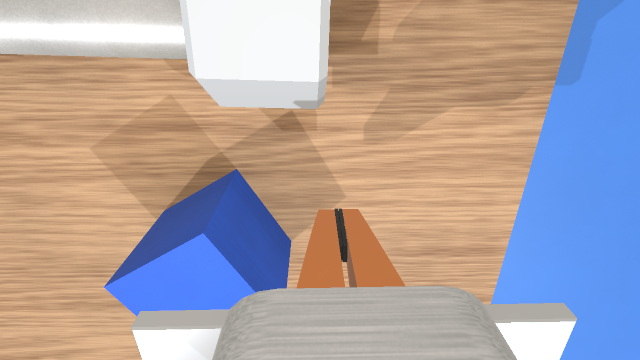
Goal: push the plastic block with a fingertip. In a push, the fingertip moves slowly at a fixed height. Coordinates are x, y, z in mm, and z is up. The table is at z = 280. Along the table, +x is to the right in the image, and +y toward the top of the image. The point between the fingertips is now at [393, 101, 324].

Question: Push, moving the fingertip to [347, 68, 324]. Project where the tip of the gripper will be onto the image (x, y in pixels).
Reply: [236, 278]

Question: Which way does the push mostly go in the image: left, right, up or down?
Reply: left

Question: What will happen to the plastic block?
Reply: It slides, and turns clockwise by about 15° (seen from above).
